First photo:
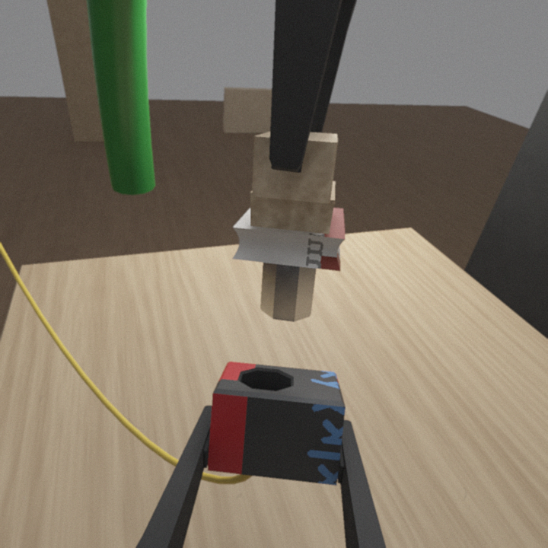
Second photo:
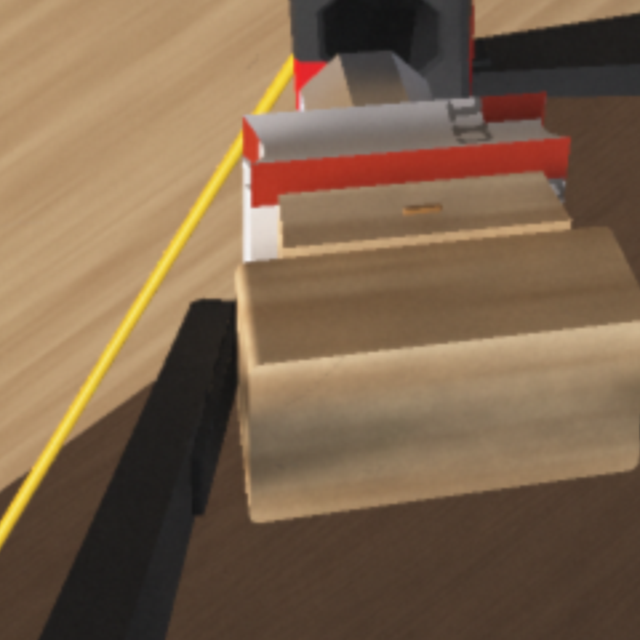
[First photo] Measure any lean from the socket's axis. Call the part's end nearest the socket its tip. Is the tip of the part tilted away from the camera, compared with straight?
Yes
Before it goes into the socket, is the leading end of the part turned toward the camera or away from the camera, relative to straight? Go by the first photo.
away
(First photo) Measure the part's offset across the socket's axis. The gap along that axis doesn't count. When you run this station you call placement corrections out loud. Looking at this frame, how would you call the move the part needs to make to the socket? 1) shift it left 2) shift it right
1
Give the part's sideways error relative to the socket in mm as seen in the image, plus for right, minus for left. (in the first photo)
+5.0 mm
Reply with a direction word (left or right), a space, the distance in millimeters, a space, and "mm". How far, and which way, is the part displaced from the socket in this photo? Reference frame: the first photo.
right 5.0 mm
